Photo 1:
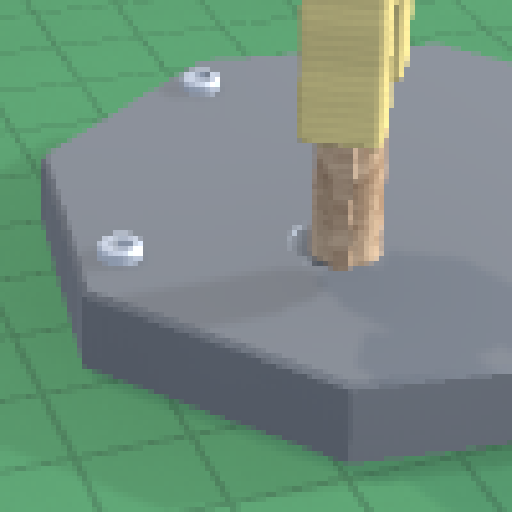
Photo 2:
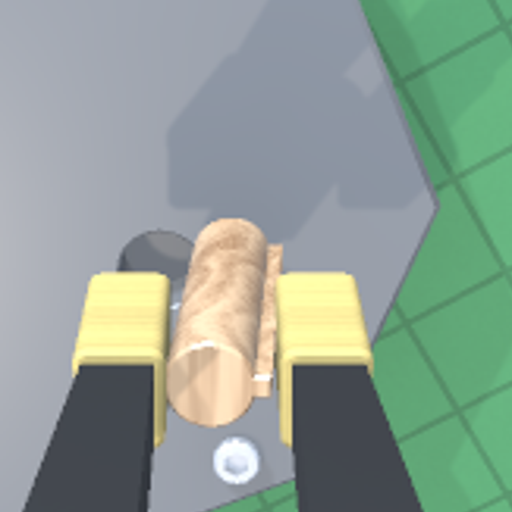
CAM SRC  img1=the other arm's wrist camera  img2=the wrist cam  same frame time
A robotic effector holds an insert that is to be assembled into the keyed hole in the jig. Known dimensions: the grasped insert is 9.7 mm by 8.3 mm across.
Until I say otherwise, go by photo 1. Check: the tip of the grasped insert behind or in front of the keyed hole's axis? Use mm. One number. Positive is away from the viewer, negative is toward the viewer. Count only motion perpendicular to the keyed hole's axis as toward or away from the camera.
-8.3
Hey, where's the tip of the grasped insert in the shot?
(345, 252)
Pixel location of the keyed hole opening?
(327, 240)
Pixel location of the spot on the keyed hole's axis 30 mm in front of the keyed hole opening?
(336, 11)
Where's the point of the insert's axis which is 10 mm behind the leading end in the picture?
(349, 173)
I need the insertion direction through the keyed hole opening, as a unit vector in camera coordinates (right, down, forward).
[-0.05, 0.94, 0.34]
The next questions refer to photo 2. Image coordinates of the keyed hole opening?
(160, 270)
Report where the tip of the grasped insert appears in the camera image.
(231, 252)
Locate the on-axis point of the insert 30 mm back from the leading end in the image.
(213, 362)
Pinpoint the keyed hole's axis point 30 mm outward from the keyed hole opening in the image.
(148, 381)
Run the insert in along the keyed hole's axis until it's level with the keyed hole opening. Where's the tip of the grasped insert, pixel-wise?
(231, 243)
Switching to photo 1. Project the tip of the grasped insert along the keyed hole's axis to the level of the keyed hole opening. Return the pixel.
(344, 275)
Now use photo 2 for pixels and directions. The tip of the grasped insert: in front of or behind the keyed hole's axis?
in front
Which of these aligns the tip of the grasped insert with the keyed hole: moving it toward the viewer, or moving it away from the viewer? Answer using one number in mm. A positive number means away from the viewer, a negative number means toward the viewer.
3.6
